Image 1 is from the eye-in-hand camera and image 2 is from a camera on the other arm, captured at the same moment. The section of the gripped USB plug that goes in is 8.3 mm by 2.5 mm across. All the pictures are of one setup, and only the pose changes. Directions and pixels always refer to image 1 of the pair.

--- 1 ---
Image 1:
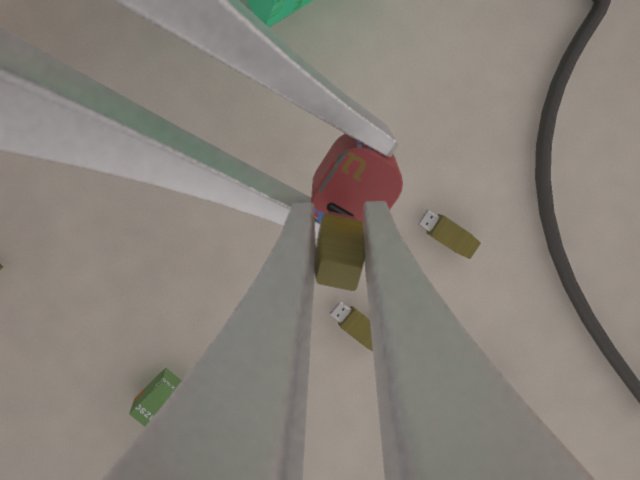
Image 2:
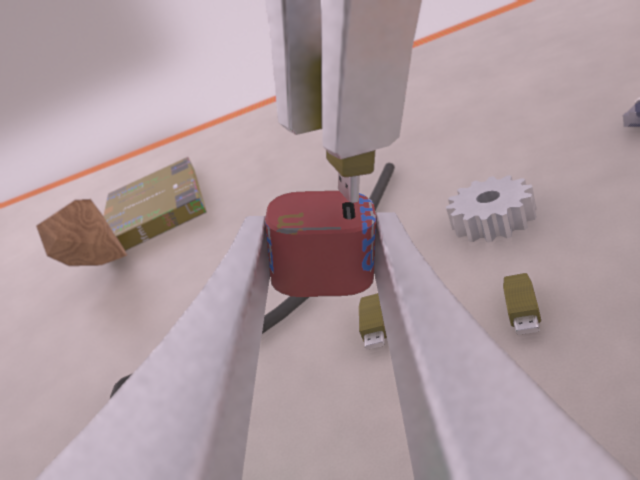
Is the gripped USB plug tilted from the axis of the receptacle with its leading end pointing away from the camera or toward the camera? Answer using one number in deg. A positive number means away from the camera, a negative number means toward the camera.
-1
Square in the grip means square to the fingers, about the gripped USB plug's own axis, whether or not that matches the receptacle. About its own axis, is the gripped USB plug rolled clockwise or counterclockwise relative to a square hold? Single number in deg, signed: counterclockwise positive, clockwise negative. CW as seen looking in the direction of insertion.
-14
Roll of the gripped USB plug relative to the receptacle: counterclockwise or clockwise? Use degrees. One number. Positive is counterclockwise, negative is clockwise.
20
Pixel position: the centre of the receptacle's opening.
(340, 212)
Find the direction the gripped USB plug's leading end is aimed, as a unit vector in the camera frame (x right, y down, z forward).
[0.06, -0.47, 0.88]

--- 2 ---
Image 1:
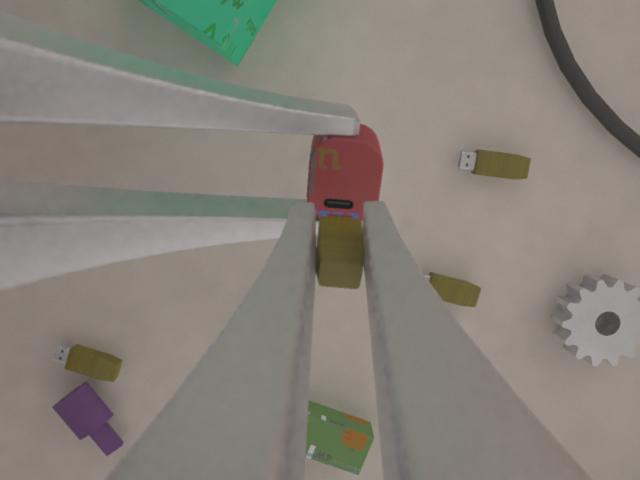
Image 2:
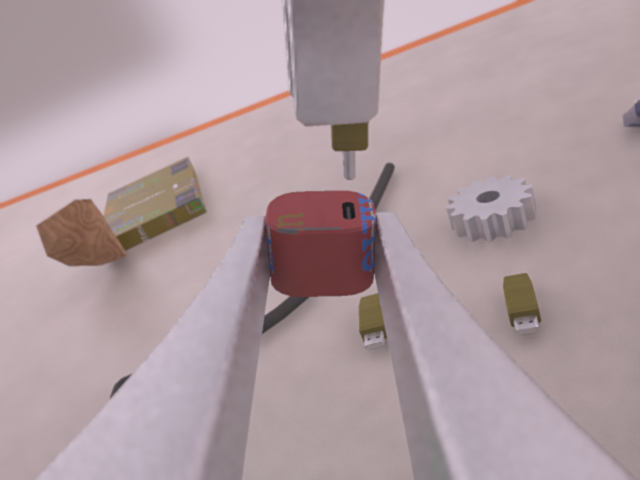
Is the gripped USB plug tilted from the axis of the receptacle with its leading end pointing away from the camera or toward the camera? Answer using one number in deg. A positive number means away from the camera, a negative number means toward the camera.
0
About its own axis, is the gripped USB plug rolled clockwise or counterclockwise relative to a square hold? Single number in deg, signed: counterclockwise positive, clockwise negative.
-6
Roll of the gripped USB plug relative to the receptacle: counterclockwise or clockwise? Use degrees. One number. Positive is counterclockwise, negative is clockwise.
0
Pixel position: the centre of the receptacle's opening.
(338, 203)
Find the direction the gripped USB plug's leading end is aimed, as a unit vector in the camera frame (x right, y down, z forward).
[0.04, -0.46, 0.89]

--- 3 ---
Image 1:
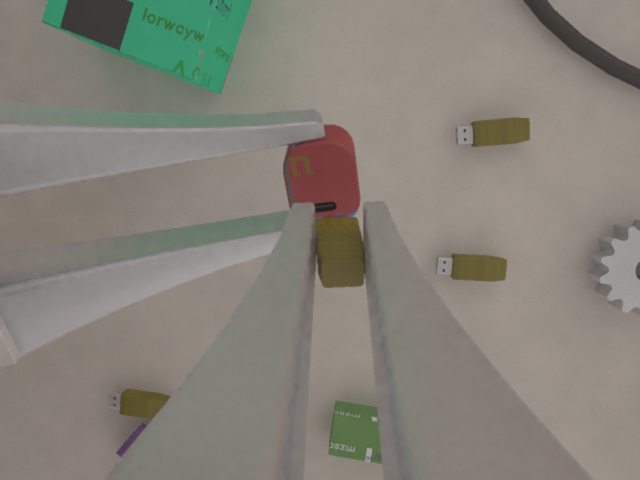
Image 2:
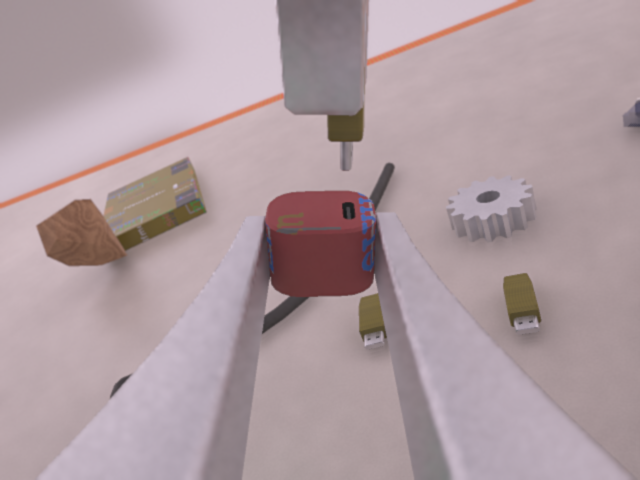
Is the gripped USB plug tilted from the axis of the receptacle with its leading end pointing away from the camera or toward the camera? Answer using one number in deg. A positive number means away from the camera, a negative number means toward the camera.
1
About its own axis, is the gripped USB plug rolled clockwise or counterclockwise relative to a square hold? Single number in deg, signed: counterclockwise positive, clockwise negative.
0
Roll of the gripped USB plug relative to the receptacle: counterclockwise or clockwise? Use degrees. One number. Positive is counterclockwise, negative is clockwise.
-6
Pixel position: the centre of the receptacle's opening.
(321, 207)
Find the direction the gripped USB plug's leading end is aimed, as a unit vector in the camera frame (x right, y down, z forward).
[-0.02, -0.45, 0.89]
